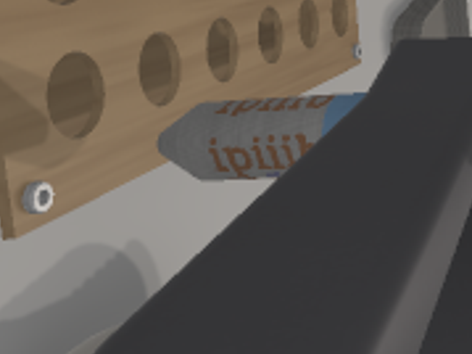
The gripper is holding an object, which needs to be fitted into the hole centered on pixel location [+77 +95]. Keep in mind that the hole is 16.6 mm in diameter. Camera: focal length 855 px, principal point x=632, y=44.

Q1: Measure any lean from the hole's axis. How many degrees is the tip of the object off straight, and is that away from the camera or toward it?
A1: 11°, away from the camera
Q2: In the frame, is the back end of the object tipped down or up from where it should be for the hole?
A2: up
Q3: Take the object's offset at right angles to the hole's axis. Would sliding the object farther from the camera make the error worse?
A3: Yes
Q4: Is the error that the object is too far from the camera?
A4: Yes
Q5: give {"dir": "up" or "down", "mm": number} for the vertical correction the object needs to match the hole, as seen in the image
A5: {"dir": "up", "mm": 9.7}
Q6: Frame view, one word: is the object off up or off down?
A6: down
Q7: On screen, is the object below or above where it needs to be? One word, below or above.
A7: below
